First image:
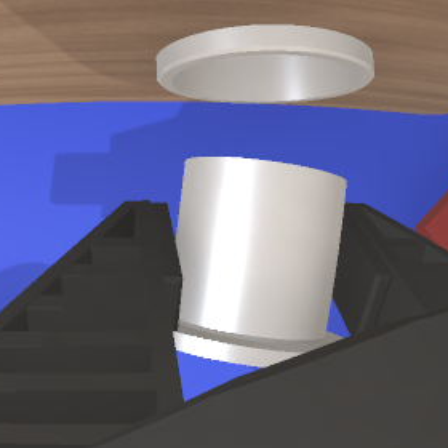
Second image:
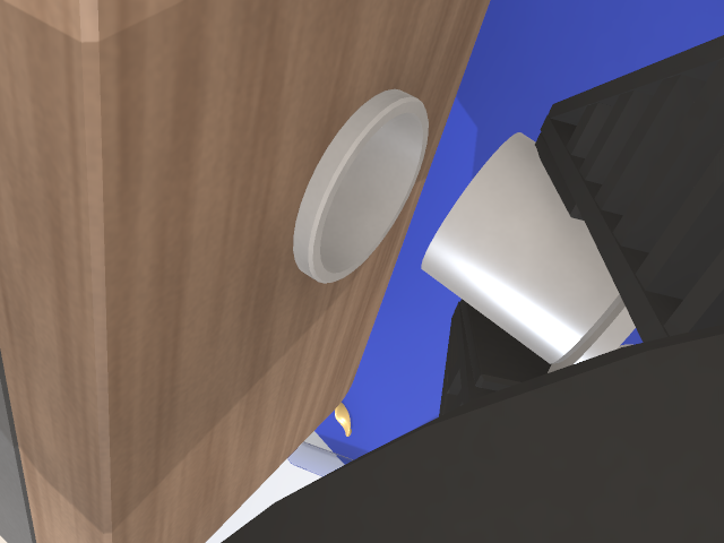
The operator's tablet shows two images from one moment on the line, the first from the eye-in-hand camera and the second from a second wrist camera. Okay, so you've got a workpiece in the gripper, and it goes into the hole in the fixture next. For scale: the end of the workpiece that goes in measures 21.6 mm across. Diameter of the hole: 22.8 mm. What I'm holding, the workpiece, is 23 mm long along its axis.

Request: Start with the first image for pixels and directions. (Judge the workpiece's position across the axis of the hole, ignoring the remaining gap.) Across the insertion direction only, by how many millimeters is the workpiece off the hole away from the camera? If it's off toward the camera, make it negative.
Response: +7.8 mm
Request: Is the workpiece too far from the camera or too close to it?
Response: Too far from the camera, by 7.8 mm.
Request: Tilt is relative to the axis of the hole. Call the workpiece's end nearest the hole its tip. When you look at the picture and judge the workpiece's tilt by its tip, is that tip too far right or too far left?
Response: The tip is too far right.
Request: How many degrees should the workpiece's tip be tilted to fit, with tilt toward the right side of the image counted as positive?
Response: -7°
